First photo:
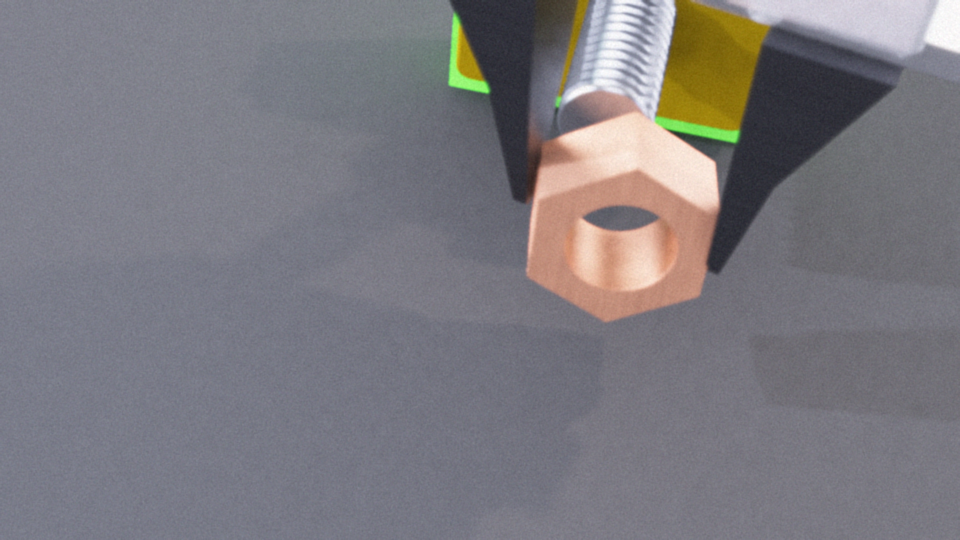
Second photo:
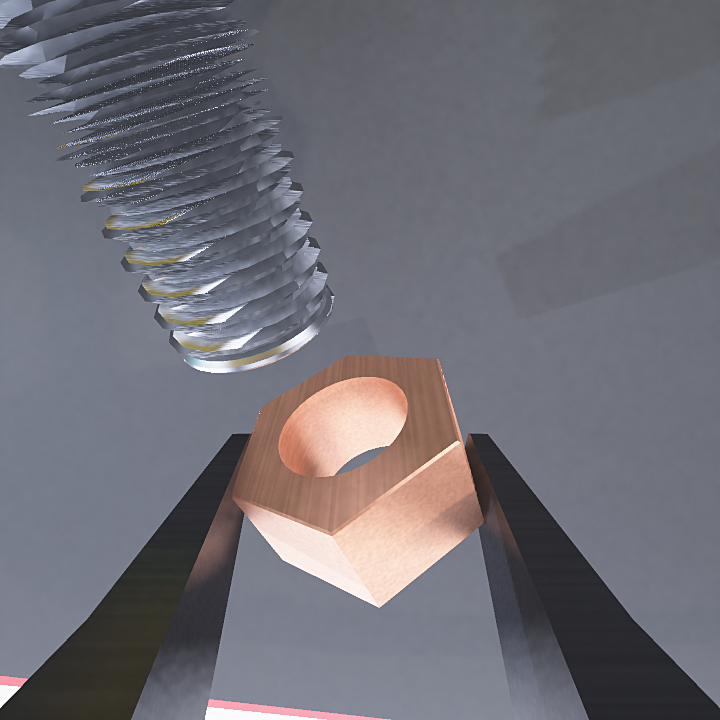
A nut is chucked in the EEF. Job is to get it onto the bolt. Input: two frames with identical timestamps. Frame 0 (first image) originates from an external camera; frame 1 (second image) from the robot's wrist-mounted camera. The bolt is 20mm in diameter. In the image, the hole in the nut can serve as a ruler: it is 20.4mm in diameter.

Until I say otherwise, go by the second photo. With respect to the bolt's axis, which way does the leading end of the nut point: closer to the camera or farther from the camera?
Farther

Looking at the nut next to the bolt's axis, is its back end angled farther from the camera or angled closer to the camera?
Closer

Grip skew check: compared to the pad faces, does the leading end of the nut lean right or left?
Left

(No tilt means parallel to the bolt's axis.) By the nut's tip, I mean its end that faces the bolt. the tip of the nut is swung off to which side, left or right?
left

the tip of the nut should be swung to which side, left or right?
right

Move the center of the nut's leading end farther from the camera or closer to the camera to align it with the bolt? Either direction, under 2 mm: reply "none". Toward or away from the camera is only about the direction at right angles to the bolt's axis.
Farther

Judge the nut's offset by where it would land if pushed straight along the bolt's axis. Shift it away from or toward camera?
Away
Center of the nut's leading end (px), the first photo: (620, 190)
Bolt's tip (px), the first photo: (603, 125)
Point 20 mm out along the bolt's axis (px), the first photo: (587, 192)
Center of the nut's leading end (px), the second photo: (341, 420)
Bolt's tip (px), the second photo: (259, 324)
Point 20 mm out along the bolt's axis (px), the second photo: (305, 430)
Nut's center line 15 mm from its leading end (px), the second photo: (373, 484)
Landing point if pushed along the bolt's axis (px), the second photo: (305, 318)
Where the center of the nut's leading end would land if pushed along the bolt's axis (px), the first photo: (634, 129)
